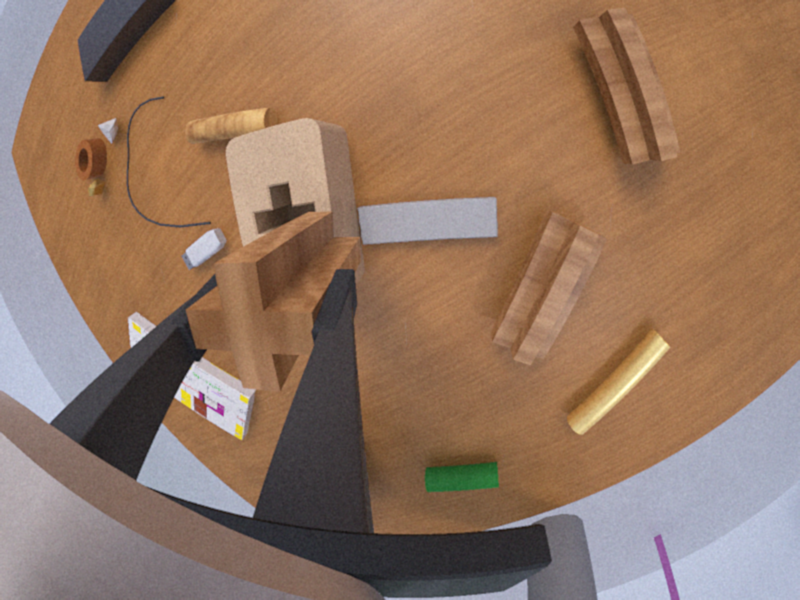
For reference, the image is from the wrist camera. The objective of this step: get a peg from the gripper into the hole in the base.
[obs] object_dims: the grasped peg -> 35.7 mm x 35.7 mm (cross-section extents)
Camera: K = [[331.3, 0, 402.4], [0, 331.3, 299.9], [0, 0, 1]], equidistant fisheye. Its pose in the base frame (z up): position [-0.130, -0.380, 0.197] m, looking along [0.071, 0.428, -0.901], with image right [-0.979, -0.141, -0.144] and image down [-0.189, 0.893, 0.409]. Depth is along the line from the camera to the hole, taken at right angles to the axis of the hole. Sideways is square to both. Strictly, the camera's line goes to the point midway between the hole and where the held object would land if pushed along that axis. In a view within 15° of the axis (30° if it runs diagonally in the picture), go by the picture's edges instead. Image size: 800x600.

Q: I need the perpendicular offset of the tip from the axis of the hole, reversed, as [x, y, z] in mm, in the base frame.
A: [26.0, -9.2, 0.0]

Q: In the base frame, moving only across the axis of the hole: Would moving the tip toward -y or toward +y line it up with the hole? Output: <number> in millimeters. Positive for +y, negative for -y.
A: -9

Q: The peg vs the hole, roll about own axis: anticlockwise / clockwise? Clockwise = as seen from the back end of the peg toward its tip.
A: clockwise

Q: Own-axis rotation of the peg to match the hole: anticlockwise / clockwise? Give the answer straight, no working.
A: anticlockwise

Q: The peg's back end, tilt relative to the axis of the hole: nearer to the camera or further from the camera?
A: nearer

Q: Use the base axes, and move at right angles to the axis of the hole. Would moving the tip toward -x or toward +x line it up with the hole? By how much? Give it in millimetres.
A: +x, 26 mm

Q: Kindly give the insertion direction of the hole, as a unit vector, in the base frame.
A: [0.00, 0.00, -1.00]

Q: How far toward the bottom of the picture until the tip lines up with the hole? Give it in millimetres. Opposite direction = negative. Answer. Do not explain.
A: -22

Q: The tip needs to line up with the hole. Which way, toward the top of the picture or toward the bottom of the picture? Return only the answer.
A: up

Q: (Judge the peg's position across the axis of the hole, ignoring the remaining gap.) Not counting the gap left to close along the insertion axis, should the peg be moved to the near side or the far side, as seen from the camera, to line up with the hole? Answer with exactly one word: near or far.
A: far

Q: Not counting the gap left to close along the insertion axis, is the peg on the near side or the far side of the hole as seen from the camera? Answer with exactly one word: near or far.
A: near

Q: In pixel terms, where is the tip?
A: (322, 249)

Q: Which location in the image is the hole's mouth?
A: (283, 219)

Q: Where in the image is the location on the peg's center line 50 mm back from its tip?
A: (286, 287)

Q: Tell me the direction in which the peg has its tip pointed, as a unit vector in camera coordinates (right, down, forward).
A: [0.01, -0.39, 0.92]

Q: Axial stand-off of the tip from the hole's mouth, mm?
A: 9 mm

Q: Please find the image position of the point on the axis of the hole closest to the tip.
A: (274, 223)

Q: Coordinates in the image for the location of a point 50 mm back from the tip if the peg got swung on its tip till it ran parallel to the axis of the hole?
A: (270, 290)
